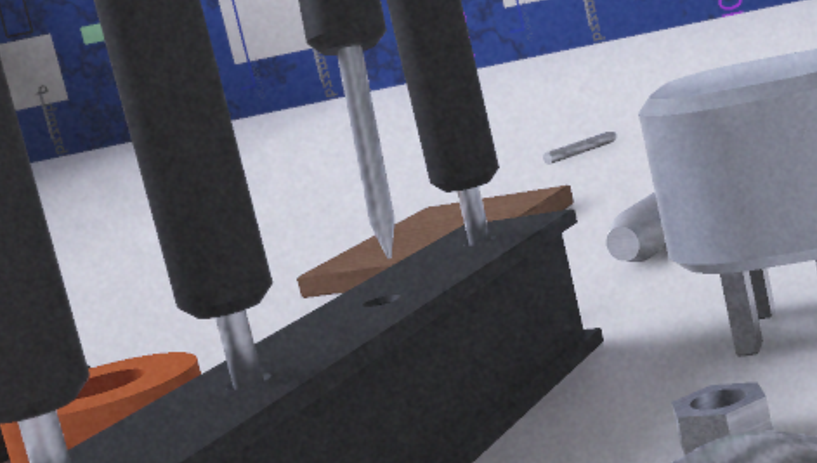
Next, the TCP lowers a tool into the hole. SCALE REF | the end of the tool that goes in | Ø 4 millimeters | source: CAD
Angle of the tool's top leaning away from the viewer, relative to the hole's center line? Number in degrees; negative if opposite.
+12.5

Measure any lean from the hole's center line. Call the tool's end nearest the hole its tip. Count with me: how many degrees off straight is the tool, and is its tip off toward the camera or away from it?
12.5 degrees, toward the camera.
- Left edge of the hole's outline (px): [367, 304]

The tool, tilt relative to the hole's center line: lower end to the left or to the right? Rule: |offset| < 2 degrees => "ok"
Left

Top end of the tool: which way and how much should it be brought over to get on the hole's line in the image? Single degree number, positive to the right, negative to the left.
-2.8°
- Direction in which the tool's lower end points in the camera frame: [0.20, 0.98, -0.06]

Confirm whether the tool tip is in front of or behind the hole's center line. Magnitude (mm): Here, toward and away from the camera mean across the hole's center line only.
Behind, 0.9 mm
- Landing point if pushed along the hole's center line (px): [398, 295]
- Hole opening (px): [381, 300]
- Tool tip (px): [389, 258]
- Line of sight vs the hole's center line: 78.8 degrees
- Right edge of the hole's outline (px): [395, 297]
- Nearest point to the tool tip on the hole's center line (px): [372, 263]
